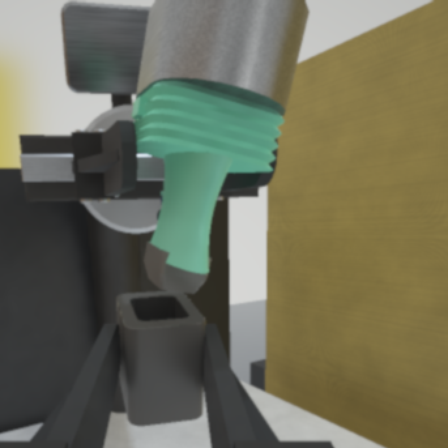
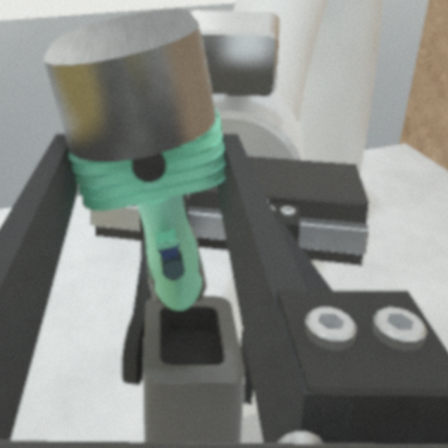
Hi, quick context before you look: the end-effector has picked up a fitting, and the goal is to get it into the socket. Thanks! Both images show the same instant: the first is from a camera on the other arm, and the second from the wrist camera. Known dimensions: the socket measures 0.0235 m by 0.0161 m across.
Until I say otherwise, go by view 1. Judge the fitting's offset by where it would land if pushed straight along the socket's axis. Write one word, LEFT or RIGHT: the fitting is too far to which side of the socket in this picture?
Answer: RIGHT

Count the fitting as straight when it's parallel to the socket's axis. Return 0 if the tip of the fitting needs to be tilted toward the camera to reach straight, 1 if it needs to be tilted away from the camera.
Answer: 1

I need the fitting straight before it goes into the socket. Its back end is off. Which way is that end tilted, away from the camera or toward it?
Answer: Away from the camera.

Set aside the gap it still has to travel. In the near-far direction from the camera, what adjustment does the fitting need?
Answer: Move it farther from the camera.

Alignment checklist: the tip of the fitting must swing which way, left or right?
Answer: right

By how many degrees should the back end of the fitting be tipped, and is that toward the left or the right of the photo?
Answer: 11.0°, toward the left.

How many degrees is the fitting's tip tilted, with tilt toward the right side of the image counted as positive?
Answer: -11.0°
